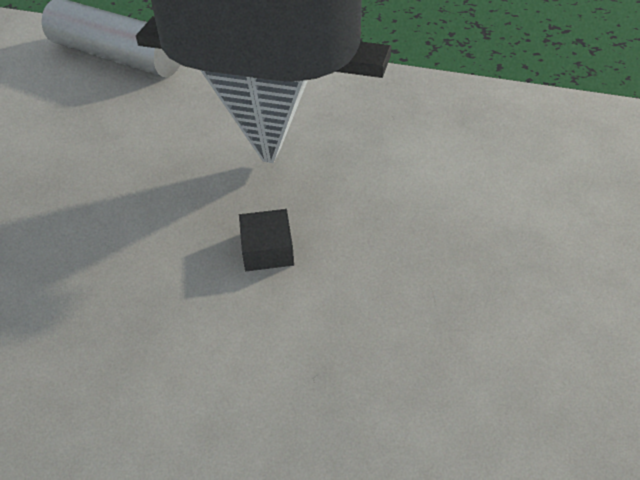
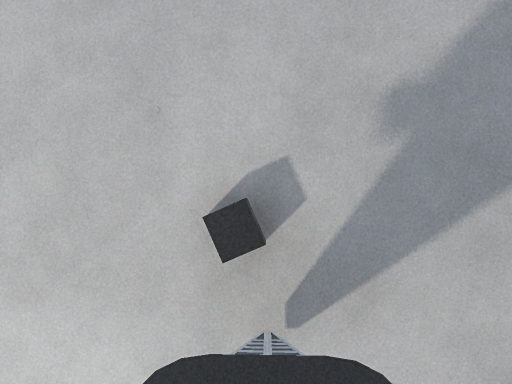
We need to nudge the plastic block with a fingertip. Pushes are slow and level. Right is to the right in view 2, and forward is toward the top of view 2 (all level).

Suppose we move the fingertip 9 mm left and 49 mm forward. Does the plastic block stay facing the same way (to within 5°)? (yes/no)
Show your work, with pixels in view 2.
The push goes from [267, 344] to [249, 243].
In view 2, it goes mostly up.
The center of mass is at [235, 229].
The push's line passes right of the center of mass.
Pushing up, right of the center of mass, turns it counterclockwise.
Answer: no
